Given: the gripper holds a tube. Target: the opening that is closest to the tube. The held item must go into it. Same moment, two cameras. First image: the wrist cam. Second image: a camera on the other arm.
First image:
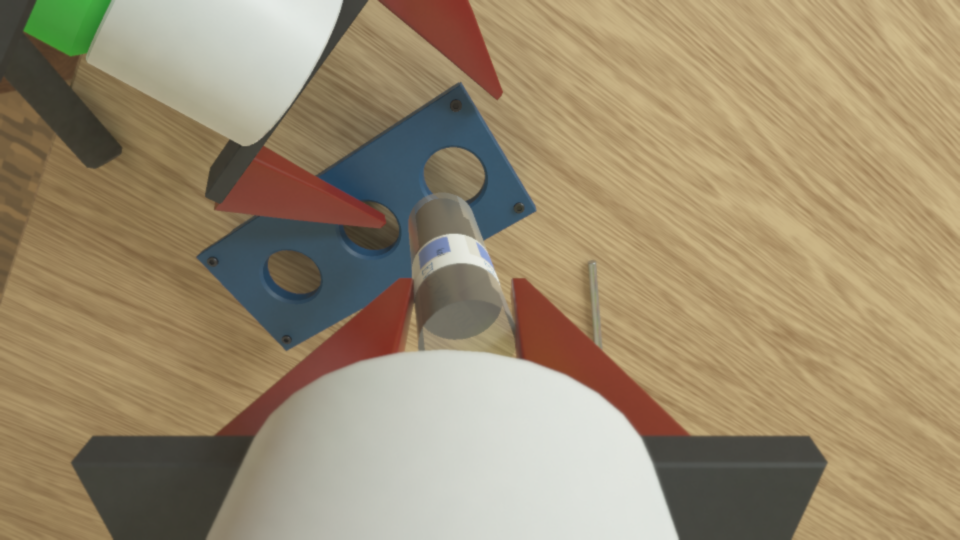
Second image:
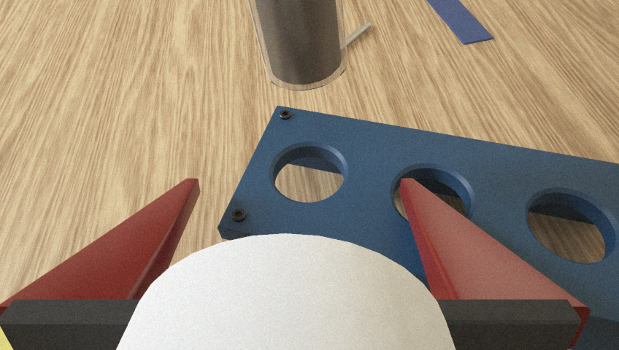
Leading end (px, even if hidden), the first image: (441, 223)
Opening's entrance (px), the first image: (453, 179)
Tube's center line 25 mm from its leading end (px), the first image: (448, 255)
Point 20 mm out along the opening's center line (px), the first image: (451, 196)
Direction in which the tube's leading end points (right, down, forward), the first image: [-0.15, -0.46, 0.88]
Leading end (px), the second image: (307, 69)
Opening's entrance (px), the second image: (308, 170)
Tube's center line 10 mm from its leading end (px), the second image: (301, 34)
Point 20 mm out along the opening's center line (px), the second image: (305, 131)
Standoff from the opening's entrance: 45 mm
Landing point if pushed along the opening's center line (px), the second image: (313, 173)
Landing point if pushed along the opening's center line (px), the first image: (448, 180)
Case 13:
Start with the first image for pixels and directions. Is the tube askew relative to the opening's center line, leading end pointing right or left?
Left
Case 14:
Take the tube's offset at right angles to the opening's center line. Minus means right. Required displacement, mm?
-2 mm
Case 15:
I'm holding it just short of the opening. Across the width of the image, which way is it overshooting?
To the left.
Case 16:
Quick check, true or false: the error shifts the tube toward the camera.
False
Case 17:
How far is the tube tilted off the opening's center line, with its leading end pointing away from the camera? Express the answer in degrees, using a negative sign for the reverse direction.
1.5
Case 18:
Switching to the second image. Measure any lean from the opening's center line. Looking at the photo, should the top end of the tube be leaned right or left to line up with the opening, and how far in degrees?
Right, 5.5°
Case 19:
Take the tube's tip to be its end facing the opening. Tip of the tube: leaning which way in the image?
Right
